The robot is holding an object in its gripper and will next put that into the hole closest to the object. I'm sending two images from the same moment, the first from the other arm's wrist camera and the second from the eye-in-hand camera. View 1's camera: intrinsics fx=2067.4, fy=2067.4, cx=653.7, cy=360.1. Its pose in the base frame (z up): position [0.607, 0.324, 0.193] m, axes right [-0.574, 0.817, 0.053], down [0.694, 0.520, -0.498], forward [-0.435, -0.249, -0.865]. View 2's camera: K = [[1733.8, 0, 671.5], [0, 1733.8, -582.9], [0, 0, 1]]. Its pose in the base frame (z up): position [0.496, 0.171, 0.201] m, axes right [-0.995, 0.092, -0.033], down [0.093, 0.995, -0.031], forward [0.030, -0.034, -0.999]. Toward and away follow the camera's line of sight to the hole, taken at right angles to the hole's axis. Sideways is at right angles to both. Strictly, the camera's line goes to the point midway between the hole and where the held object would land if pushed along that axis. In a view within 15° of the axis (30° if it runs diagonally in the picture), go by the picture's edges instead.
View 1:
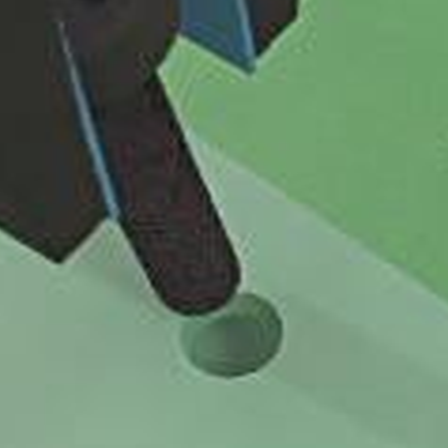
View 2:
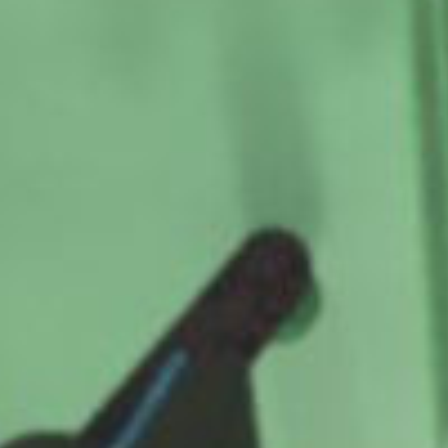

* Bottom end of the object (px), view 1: (198, 278)
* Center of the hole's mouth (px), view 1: (232, 333)
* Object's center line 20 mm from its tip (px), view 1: (144, 167)
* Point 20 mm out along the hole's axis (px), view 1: (201, 207)
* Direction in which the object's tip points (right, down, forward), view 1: [0.01, 0.41, 0.91]
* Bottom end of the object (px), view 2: (276, 266)
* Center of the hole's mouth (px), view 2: (276, 298)
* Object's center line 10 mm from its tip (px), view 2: (233, 319)
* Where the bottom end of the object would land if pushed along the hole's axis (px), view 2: (285, 250)
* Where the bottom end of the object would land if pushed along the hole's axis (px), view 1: (203, 298)
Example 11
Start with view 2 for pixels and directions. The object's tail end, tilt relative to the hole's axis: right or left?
Left
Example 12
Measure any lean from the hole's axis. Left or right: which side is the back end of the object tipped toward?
Left
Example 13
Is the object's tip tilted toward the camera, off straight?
Yes.
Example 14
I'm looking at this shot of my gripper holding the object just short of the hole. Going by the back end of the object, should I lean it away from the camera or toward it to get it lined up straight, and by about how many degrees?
Toward the camera, 4°
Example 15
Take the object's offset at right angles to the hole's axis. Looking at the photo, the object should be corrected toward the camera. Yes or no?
No
